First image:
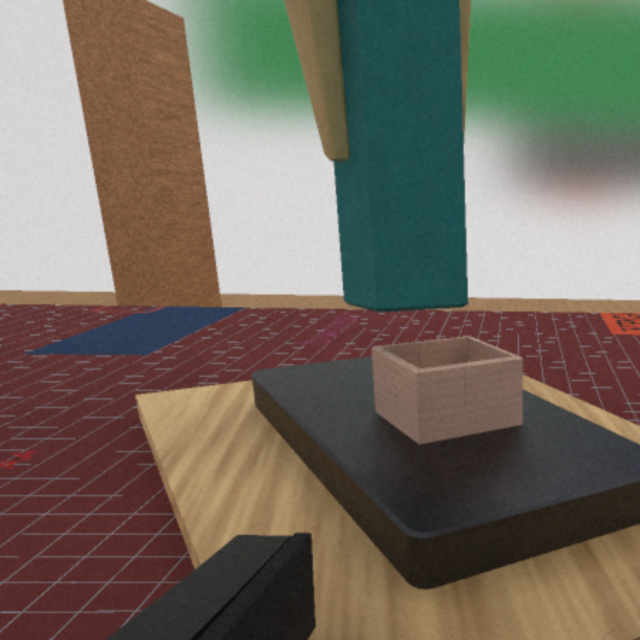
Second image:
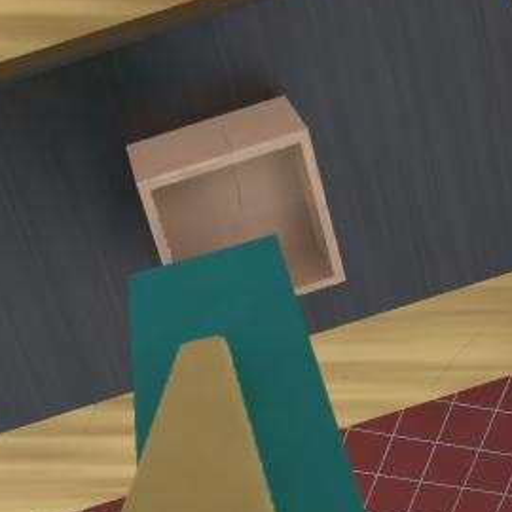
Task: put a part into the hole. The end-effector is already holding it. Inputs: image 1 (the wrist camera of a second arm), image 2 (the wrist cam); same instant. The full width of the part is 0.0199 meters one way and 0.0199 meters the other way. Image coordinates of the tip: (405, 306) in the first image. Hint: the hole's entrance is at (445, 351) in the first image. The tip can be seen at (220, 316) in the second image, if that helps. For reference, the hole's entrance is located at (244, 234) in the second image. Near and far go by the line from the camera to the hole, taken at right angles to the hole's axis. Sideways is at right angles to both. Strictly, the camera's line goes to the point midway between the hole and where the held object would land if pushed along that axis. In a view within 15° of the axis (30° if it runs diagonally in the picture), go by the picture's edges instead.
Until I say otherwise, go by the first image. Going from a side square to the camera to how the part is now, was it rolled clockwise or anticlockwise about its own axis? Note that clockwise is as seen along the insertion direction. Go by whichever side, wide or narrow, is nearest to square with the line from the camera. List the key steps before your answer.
Across its tip, its midline runs from (363, 308) to (444, 304)
Square to the camera, that would run from (361, 306) to (448, 305)
So it's rolled about 22° anticlockwise
=> Anticlockwise
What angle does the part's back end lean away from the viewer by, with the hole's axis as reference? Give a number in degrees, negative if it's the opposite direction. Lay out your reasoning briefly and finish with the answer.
Tip at (405, 306)
50 mm back along its center line: (391, 47)
If it were straight, that would be at (393, 43)
The difference has a component of 3.4 px away from the viewer
At about 0.89 px/mm, that's 3.4 / 0.89 = 3.8 mm
Its back end leans asin(3.8 / 50) = 4° that way, so its tip points toward the viewer
=> 4
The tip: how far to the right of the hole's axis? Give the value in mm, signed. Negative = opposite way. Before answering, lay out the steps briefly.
Tip at (405, 306), hole at (445, 351)
Gap along the axis ≈ 9.2 mm
Pushed straight in, it lands at (407, 348)
Its miss has a component of 38.4 px to the left
Scale that way ≈ 4.69 px/mm
Offset = 38.4 / 4.69 = 8.2 mm
=> -8.2
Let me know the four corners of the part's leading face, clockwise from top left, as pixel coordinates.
(349, 304), (427, 300), (463, 307), (379, 312)
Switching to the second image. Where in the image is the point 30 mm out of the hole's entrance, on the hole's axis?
(292, 339)
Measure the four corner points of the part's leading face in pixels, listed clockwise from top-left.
(135, 276), (270, 238), (303, 355), (174, 390)
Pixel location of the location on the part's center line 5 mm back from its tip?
(224, 334)
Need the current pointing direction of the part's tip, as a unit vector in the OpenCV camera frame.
[-0.04, -0.42, 0.91]
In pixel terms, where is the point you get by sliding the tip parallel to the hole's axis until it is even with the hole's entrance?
(210, 285)
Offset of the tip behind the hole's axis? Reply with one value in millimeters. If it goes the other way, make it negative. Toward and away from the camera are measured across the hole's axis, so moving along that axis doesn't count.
5.5
